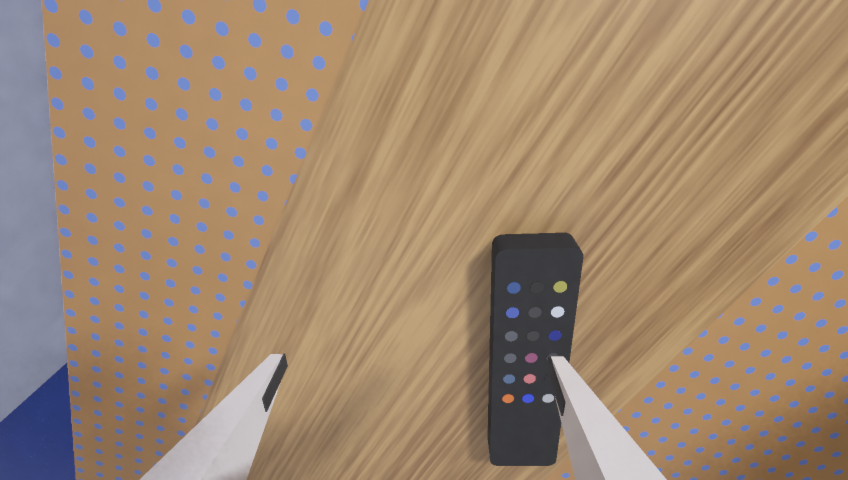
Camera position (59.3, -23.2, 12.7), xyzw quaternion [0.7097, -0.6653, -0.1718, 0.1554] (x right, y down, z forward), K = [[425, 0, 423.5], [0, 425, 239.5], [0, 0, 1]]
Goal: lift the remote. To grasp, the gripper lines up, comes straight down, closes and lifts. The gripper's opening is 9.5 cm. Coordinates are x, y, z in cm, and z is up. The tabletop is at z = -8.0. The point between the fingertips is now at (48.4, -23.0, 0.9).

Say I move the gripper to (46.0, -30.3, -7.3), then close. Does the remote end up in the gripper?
Yes.

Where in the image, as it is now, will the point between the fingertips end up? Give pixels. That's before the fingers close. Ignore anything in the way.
(551, 300)
